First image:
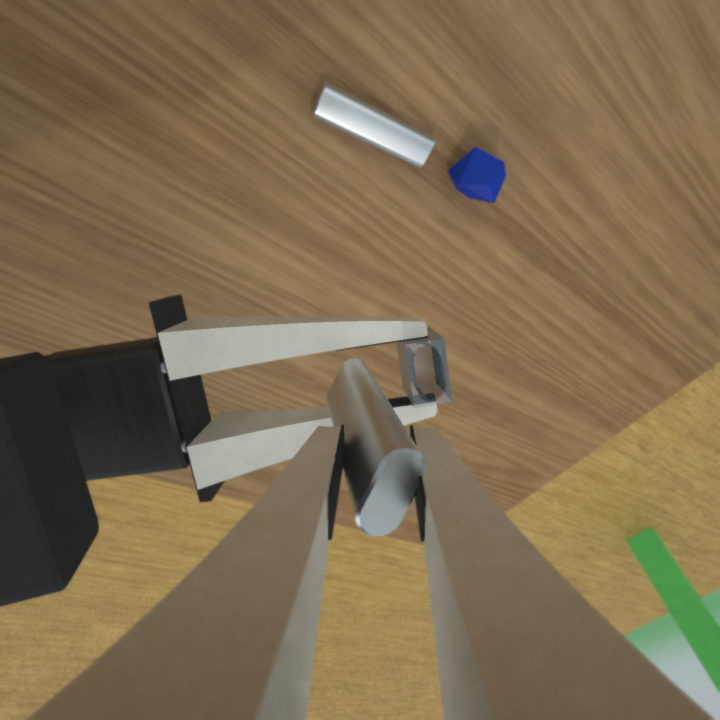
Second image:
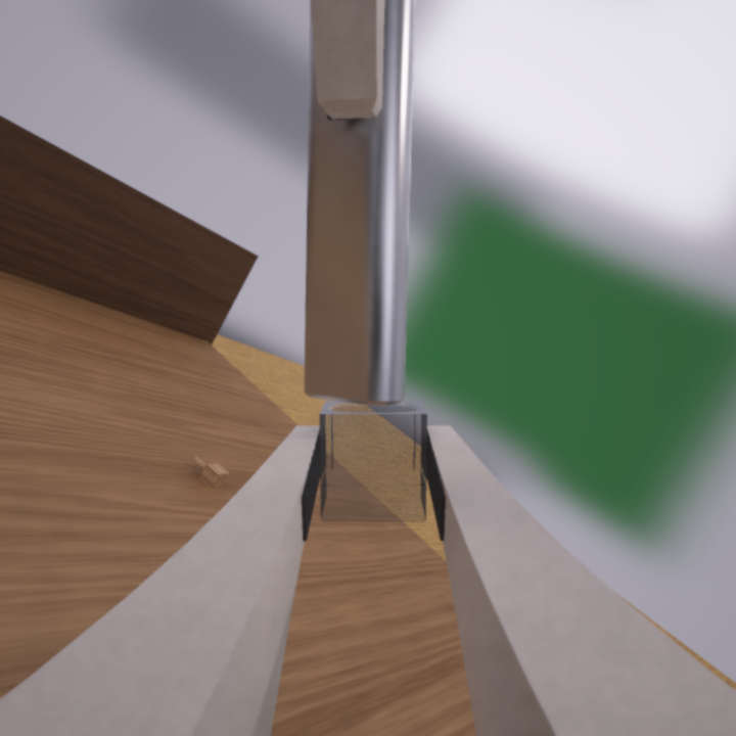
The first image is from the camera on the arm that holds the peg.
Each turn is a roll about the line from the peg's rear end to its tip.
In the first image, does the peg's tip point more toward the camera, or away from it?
away
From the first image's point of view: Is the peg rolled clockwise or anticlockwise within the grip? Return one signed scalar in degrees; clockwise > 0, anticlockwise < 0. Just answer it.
27
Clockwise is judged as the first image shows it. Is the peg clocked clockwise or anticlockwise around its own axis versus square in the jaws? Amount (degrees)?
clockwise, 27°
